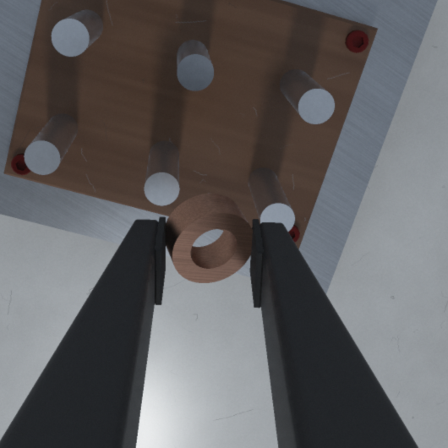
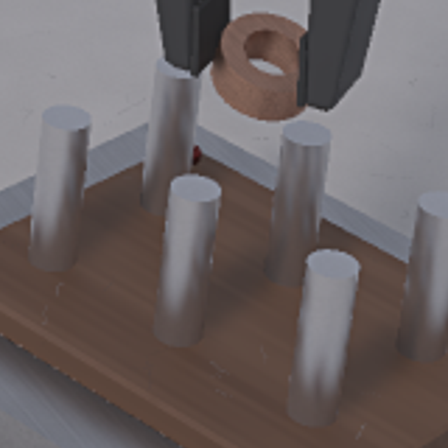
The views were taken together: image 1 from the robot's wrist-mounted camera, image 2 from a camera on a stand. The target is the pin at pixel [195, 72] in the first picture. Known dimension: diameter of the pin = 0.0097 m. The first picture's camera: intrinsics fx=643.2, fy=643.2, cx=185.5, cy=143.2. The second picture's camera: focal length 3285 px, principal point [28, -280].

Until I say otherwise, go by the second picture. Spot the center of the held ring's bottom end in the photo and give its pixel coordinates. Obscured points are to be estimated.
[261, 82]
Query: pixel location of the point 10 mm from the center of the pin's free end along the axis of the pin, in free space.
[313, 88]
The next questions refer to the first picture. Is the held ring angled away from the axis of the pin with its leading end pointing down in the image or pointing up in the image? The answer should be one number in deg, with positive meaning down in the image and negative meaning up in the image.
-13
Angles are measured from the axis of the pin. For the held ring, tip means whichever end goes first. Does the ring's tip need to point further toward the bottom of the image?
Yes
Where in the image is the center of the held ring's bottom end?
[203, 227]
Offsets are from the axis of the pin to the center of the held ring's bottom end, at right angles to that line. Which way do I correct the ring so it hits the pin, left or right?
left
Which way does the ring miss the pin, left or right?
right
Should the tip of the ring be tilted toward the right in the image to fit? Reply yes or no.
yes
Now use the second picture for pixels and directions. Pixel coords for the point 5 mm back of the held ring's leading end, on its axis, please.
[268, 64]
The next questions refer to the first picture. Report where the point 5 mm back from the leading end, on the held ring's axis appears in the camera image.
[209, 240]
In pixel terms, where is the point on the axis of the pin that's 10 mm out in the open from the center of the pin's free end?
[196, 79]
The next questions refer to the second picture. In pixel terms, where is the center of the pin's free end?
[307, 133]
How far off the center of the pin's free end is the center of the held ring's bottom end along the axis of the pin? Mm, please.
26.5 mm
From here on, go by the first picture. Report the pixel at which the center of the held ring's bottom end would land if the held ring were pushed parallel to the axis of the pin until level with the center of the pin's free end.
[199, 189]
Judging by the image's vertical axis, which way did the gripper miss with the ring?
Down
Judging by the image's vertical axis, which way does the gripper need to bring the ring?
Up
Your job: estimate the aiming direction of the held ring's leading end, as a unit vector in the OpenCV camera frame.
[-0.27, -0.46, 0.84]
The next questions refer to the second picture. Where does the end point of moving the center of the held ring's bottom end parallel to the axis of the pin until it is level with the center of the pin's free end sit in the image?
[244, 205]
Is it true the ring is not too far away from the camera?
Yes
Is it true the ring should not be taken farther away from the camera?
No
